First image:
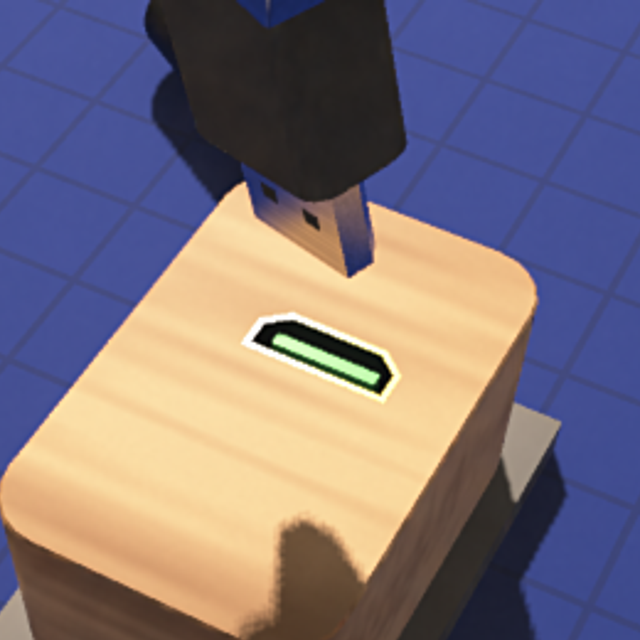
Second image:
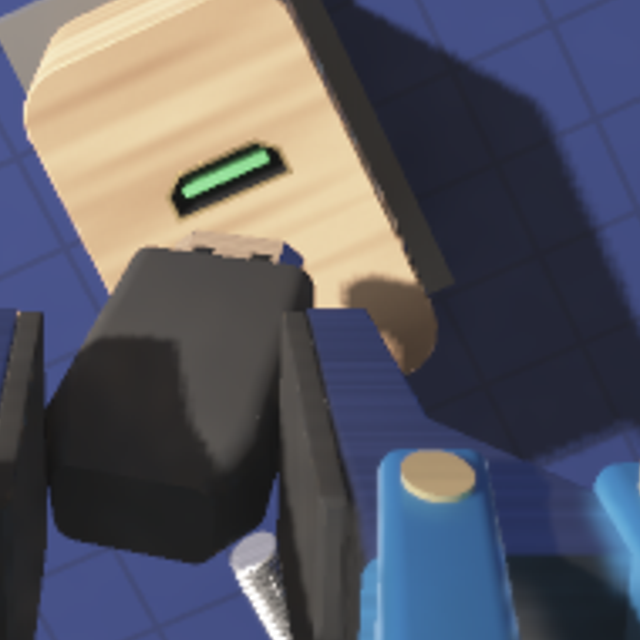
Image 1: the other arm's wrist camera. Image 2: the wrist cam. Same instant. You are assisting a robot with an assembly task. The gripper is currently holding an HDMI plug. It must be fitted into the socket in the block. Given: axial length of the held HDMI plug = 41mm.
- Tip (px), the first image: [321, 236]
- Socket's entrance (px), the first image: [325, 352]
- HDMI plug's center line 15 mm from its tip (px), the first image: [283, 71]
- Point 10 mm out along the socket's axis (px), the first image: [330, 274]
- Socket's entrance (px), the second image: [225, 177]
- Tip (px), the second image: [240, 252]
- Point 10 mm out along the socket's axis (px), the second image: [228, 209]
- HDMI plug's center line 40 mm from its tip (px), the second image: [134, 506]
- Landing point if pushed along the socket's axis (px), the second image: [234, 195]
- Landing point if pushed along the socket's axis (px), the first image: [313, 370]
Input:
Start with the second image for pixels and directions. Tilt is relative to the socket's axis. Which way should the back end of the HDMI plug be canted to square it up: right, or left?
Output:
It should be canted right.
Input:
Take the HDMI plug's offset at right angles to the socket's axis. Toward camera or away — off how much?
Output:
2.4 mm away from the camera.
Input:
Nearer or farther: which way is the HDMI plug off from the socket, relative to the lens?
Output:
Farther
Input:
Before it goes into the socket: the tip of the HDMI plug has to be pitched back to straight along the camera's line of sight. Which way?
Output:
Away from the lens
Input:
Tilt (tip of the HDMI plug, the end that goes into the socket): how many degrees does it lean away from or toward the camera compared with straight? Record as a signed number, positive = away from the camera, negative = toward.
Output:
-5°
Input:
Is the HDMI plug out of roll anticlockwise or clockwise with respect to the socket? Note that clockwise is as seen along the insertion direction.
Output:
Clockwise
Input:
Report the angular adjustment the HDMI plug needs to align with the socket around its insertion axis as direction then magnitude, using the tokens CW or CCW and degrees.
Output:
CCW 26
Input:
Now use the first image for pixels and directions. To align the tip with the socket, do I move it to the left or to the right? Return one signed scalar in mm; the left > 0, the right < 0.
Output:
-1.1
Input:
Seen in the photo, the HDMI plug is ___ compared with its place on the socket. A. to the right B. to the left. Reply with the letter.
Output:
B
